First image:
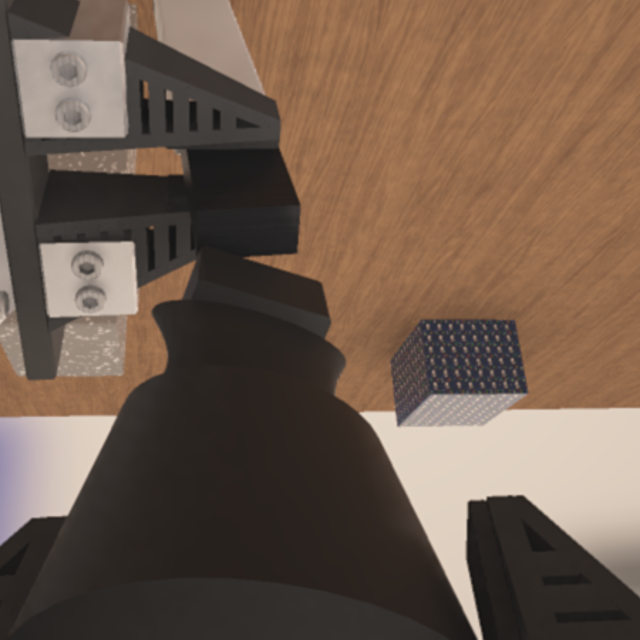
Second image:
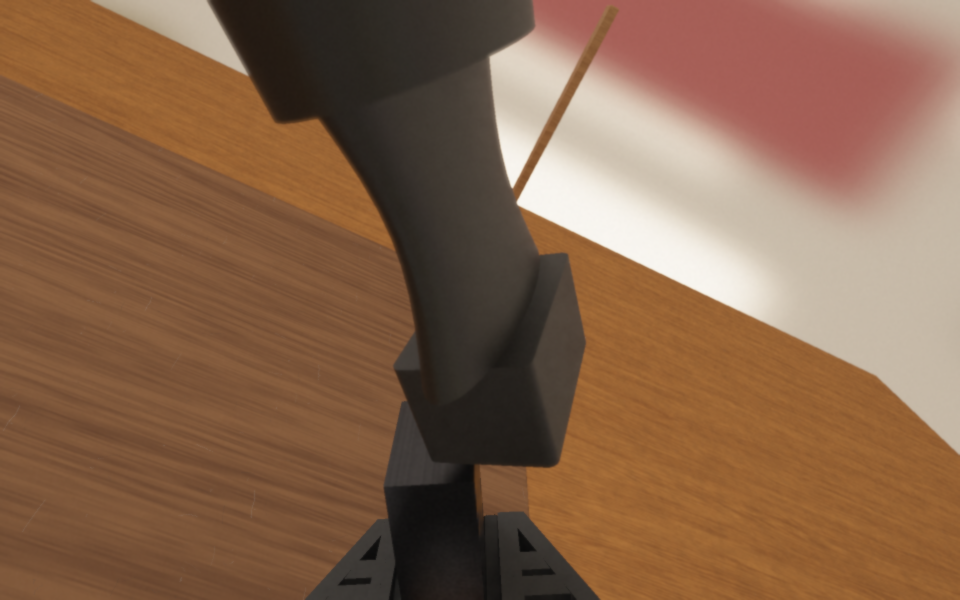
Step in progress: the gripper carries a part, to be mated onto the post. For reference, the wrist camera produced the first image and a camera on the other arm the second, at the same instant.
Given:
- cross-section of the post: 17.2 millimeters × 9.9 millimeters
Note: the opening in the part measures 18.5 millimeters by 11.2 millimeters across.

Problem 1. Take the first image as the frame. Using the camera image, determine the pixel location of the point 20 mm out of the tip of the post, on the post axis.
[268, 308]
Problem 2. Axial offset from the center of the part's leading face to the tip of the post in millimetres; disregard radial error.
5.1 mm
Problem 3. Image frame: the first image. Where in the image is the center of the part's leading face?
[249, 299]
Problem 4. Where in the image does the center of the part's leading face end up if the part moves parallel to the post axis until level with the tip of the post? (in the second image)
[516, 433]
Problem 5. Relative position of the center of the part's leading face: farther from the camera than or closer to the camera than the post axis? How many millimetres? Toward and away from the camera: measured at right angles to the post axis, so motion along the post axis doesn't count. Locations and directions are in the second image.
closer, 0.7 mm
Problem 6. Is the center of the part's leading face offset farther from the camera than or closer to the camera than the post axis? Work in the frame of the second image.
closer
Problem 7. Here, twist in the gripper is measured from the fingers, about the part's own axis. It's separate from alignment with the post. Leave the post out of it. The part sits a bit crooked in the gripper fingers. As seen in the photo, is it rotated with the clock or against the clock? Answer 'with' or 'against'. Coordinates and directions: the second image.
with
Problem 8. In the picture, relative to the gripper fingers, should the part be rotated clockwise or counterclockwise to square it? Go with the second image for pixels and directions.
It should be rotated counterclockwise.
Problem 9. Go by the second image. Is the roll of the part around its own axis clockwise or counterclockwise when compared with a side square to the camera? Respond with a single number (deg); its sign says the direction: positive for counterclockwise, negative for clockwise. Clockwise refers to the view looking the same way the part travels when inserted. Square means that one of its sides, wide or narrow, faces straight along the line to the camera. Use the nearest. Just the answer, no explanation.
-24.3
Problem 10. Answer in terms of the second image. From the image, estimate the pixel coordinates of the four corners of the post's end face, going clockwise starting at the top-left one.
[401, 401], [474, 397], [474, 481], [383, 486]
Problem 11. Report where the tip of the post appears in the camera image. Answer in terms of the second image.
[433, 436]
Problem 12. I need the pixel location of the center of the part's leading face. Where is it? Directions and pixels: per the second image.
[515, 396]
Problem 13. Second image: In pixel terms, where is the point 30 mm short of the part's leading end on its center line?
[442, 149]
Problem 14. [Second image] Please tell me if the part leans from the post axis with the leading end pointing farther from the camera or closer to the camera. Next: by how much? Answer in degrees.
farther, 6.9 deg
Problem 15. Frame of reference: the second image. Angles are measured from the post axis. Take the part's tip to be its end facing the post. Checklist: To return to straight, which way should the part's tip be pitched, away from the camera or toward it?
The tip should be pitched 6.9° toward the camera.
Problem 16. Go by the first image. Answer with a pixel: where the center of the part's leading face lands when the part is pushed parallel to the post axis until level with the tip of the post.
[245, 281]
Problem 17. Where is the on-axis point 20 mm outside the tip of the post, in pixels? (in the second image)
[416, 282]
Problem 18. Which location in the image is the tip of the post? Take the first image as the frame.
[248, 232]
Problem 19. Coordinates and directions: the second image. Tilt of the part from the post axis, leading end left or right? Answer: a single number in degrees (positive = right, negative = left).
11.3
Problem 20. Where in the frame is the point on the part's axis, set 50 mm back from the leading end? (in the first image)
[259, 509]
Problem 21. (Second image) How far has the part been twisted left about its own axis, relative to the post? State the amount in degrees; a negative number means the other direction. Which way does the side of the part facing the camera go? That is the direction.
18.8
